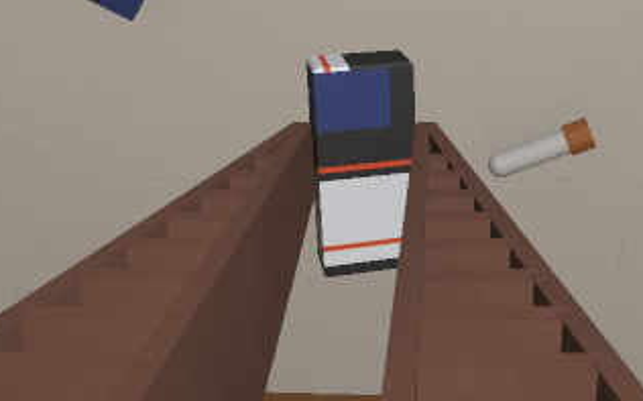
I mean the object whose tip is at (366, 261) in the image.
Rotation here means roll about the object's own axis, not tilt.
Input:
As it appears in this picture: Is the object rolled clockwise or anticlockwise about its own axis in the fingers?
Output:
anticlockwise
